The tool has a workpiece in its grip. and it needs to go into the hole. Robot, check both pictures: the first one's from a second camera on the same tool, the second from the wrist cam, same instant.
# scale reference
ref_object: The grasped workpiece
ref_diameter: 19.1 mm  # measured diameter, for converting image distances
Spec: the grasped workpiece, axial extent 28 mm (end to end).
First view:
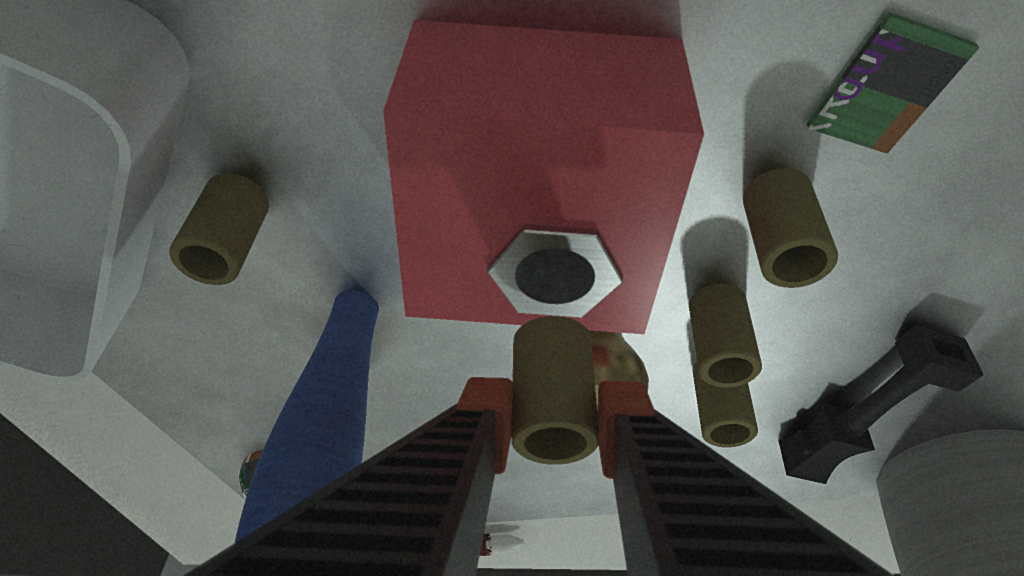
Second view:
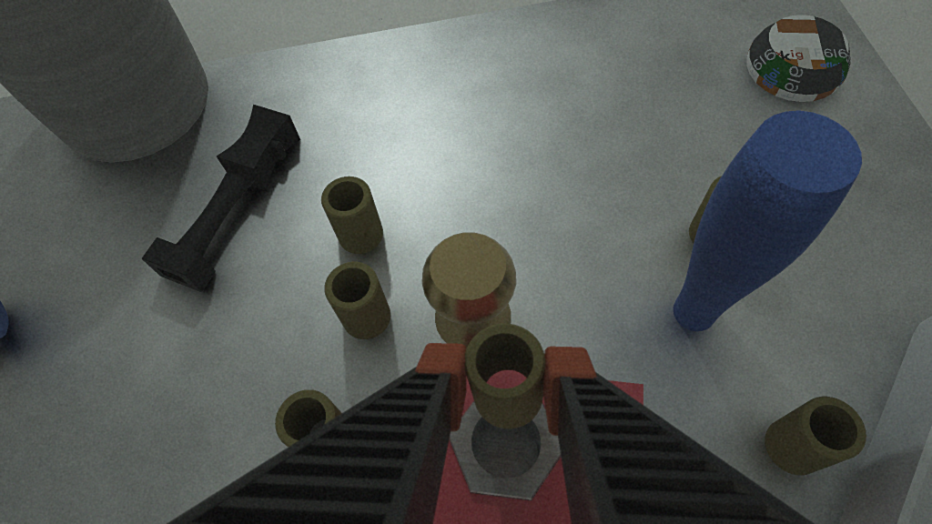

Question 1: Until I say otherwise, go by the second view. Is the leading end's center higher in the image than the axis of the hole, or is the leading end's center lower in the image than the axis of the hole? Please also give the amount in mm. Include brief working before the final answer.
Leading end at [508, 393], hole at [506, 441]
Gap along the axis ≈ 11.5 mm
Pushed straight in, it lands at [507, 404]
Its miss has a component of 36.9 px toward the top of the picture
Scale that way ≈ 3.5 px/mm
Offset = 36.9 / 3.5 = 10.5 mm
Final answer: higher, 10.5 mm
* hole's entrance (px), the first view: [554, 277]
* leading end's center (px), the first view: [552, 341]
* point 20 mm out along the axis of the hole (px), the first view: [553, 341]
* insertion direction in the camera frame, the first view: [0.06, -0.73, 0.68]
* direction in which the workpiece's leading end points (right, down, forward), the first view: [0.02, -0.73, 0.68]
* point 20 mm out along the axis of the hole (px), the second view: [506, 425]
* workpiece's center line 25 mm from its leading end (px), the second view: [504, 364]
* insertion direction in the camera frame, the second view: [0.05, 0.47, 0.88]
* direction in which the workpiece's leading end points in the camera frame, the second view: [0.09, 0.46, 0.88]
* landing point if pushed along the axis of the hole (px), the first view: [553, 306]
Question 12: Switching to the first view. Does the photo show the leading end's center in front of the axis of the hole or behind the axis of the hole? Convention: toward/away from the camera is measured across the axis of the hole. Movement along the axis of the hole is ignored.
behind
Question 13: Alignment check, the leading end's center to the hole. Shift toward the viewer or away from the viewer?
toward
